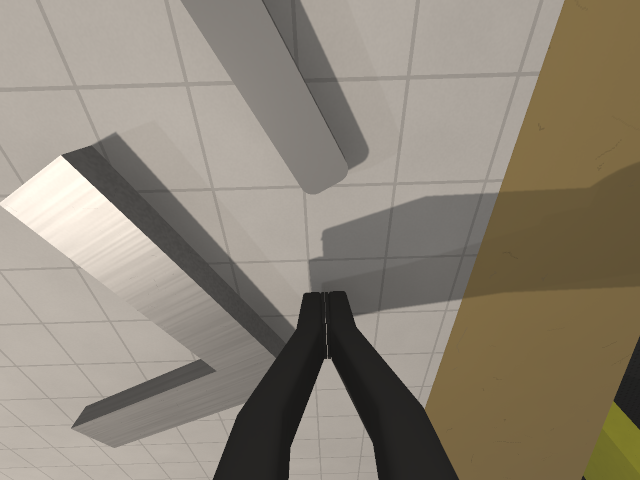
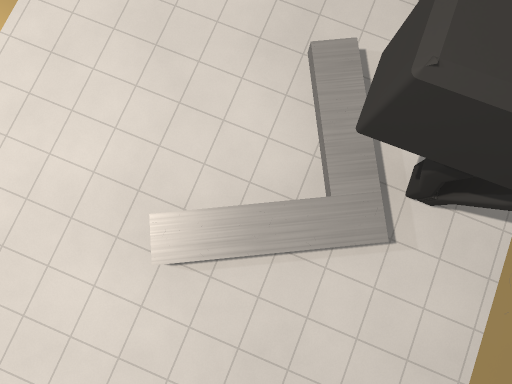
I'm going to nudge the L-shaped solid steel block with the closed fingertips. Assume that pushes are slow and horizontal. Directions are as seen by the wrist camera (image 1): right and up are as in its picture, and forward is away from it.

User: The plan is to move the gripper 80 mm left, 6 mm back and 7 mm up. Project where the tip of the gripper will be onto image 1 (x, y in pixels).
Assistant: (130, 296)

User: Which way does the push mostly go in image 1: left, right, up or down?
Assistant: left

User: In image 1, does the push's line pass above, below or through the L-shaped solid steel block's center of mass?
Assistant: Above it

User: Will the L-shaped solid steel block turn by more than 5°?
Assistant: Yes.

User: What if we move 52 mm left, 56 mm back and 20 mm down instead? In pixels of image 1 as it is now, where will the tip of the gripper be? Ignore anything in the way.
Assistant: (103, 462)

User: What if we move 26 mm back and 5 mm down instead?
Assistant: (326, 345)

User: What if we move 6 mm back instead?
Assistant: (325, 313)
